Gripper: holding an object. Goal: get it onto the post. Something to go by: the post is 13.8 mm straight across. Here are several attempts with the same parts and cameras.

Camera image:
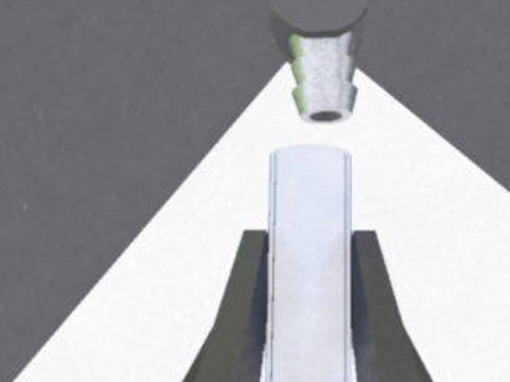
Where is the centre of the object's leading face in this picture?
(310, 155)

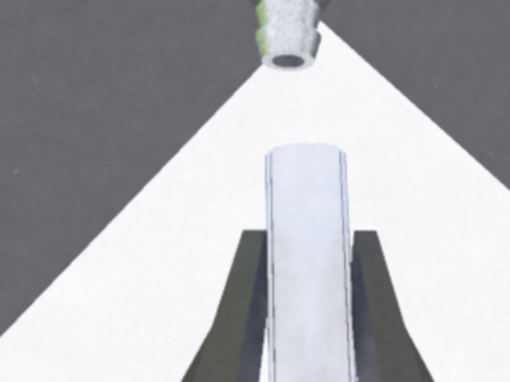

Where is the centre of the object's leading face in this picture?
(305, 155)

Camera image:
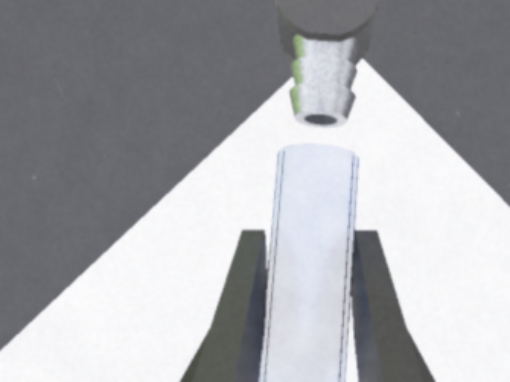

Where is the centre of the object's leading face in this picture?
(318, 155)

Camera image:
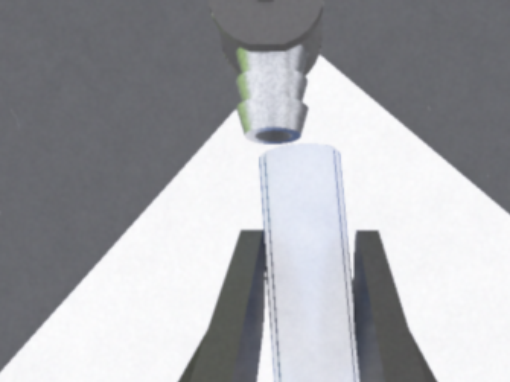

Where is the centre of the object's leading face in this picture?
(299, 155)

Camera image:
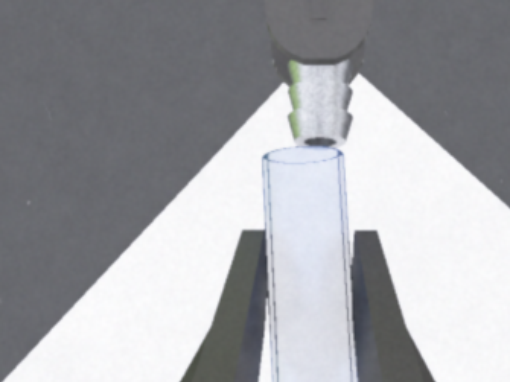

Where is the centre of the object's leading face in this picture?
(302, 155)

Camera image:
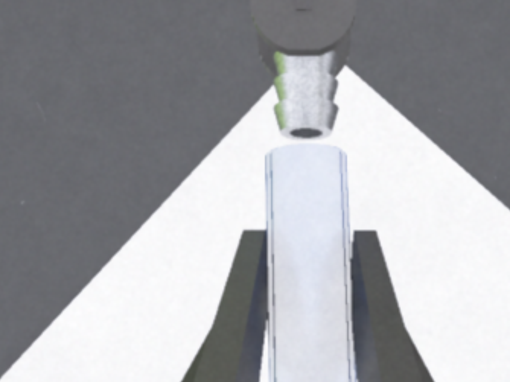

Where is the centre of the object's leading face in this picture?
(305, 155)

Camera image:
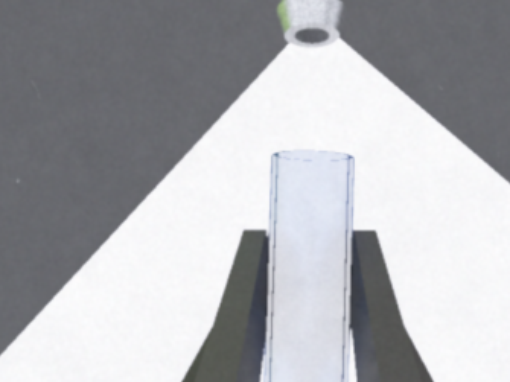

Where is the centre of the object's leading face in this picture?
(313, 155)

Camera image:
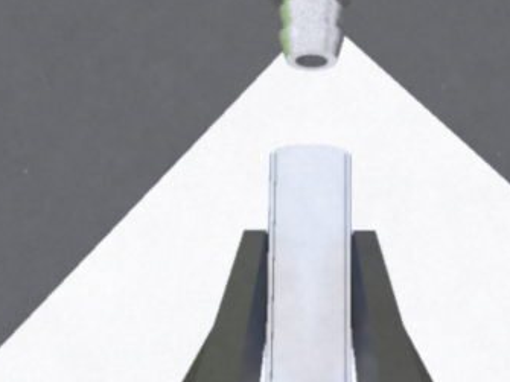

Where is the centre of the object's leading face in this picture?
(310, 155)
